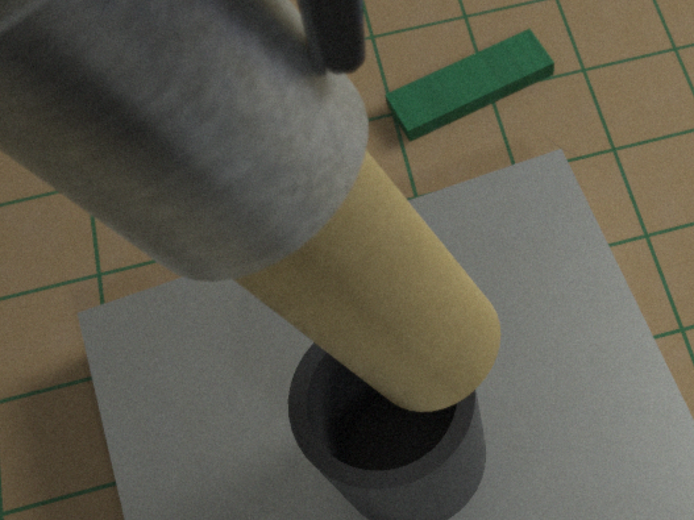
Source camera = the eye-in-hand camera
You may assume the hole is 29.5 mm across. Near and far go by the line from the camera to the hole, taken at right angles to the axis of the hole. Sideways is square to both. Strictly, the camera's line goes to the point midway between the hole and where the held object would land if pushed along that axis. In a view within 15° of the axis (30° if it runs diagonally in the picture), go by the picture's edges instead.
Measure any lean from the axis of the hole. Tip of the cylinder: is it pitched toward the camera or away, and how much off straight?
Toward, 12°

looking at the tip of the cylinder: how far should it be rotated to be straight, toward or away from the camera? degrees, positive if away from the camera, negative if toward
+12°

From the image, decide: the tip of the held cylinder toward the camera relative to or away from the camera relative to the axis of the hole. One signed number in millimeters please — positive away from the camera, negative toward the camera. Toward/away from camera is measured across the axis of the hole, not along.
0.1

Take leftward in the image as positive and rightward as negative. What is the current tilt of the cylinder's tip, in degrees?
-16°

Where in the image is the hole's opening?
(382, 396)

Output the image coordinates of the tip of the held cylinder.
(435, 345)

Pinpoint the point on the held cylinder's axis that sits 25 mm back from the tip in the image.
(368, 280)

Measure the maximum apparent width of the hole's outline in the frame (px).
153 px

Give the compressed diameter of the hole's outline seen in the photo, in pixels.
141 px

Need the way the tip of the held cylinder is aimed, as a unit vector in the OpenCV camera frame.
[0.32, 0.42, 0.85]

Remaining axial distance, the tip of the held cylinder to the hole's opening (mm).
15.1 mm

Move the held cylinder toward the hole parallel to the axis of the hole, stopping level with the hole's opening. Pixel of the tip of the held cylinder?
(442, 372)

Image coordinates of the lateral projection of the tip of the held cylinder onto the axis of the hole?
(369, 370)
